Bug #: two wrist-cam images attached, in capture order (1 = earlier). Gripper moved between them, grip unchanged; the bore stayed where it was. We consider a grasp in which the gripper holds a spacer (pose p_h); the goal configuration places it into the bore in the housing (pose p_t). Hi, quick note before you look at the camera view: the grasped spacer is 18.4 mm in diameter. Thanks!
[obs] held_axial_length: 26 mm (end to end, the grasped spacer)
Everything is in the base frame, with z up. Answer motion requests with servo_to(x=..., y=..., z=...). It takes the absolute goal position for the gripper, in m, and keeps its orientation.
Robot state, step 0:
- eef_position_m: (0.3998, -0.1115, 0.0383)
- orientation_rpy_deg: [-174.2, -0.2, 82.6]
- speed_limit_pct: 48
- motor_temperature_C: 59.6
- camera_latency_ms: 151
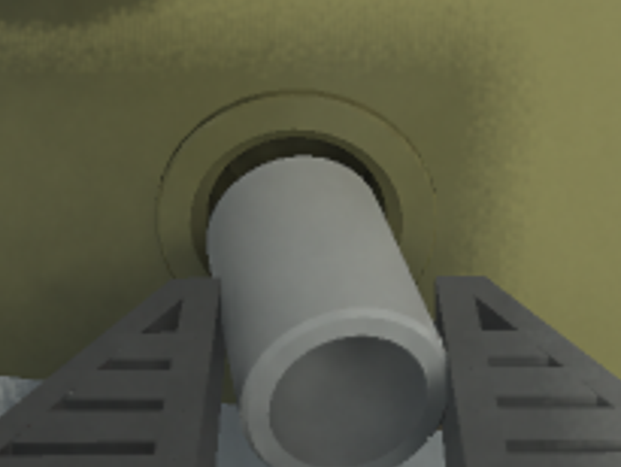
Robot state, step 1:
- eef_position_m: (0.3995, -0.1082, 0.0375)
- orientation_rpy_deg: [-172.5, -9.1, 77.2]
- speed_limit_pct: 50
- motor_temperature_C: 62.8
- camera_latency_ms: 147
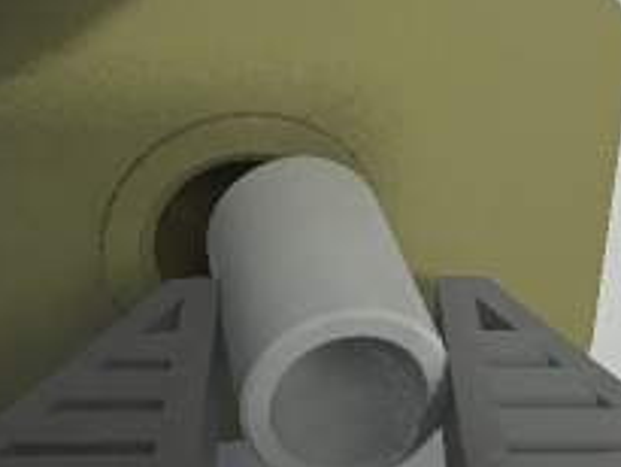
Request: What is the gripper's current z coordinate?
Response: 0.0375 m
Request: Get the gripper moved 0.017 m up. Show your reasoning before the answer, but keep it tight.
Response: Now at (0.3995, -0.1082, 0.0375)
Move by (0.0000, 0.0000, 0.0170)
x: 0.3995 + 0.0000 = 0.3995
y: -0.1082 + 0.0000 = -0.1082
z: 0.0375 + 0.0170 = 0.0545
Final answer: servo_to(x=0.3995, y=-0.1082, z=0.0545)
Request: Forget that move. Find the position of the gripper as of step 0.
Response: (0.3998, -0.1115, 0.0383)
